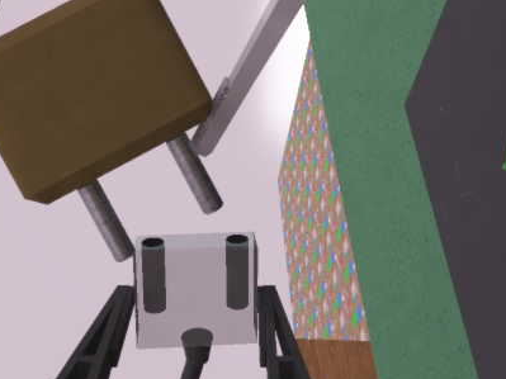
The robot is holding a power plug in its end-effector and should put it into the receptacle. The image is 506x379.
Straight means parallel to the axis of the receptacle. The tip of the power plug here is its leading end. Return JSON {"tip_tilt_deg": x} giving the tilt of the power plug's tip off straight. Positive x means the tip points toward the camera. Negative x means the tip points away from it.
{"tip_tilt_deg": 13}
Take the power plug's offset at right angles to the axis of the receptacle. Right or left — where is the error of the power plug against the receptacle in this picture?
Left
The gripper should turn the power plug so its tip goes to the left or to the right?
So the tip goes to the left.
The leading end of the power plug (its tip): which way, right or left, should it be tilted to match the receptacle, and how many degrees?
Left, 27°
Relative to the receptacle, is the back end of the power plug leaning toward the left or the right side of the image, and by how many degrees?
Toward the left side, 27 degrees
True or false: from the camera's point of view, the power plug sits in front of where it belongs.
True
